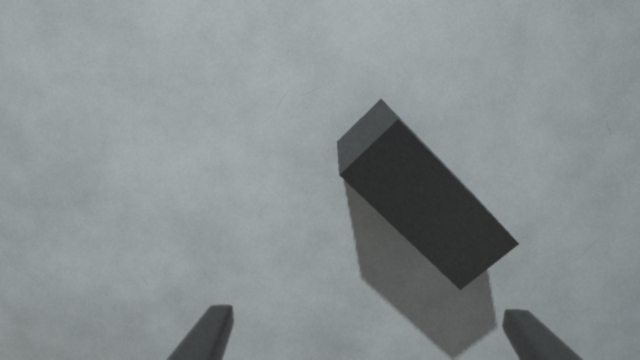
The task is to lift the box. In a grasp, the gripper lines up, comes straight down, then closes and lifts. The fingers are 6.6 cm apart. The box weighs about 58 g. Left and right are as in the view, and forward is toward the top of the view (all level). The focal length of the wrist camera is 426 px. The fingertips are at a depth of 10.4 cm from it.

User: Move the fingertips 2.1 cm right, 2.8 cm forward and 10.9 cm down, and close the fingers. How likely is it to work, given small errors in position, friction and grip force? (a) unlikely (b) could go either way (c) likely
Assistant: a
